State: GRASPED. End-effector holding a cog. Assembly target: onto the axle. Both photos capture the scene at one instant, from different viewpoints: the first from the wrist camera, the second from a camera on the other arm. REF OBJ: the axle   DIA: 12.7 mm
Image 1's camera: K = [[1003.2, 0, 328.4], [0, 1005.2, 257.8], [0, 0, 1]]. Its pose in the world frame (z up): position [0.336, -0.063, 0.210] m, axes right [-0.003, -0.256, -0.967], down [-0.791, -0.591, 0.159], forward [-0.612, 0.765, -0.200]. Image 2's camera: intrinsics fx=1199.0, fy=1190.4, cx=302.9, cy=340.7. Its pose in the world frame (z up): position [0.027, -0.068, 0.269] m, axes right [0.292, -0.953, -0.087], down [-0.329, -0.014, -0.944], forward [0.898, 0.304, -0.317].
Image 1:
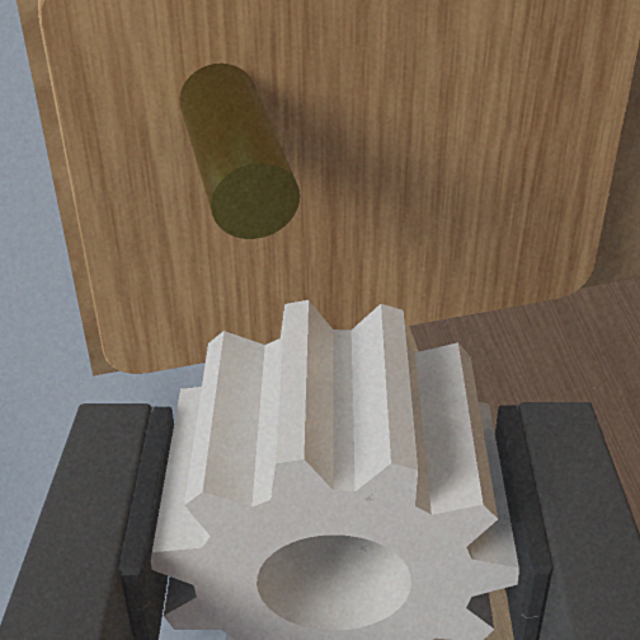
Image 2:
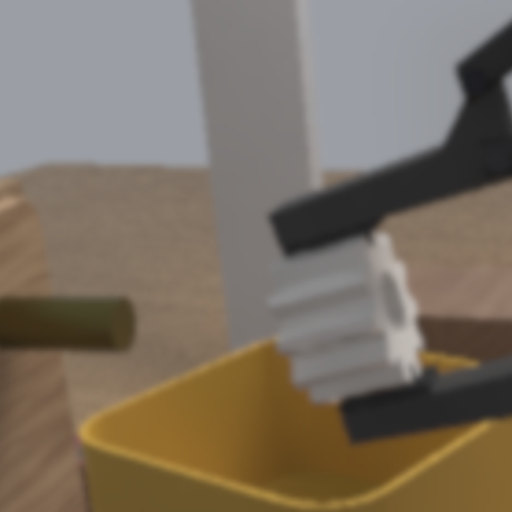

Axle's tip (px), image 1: [255, 202]
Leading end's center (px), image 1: [333, 420]
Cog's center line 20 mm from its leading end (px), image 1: [333, 577]
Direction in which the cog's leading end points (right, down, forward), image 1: [0.00, -0.59, 0.81]
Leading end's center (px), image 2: [302, 327]
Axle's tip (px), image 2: [124, 324]
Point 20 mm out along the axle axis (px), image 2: [207, 325]
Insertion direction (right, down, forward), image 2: [-0.95, -0.01, 0.30]
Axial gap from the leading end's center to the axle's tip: 41.8 mm
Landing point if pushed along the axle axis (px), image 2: [122, 325]
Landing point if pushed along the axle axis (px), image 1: [256, 206]
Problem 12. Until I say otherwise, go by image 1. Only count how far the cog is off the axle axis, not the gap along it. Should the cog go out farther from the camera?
No
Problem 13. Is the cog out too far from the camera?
Yes
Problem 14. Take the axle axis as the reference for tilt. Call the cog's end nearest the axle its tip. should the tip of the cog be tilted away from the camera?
no
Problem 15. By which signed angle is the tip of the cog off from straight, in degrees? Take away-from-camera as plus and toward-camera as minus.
+5°
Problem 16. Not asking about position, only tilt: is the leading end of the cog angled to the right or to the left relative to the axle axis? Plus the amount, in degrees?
Right, 14°
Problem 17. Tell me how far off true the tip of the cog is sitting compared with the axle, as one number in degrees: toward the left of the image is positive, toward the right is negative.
-14°
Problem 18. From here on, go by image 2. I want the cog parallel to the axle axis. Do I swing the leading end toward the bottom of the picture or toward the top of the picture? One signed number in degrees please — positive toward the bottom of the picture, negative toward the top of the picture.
-15
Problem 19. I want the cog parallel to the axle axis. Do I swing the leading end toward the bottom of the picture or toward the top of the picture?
Up
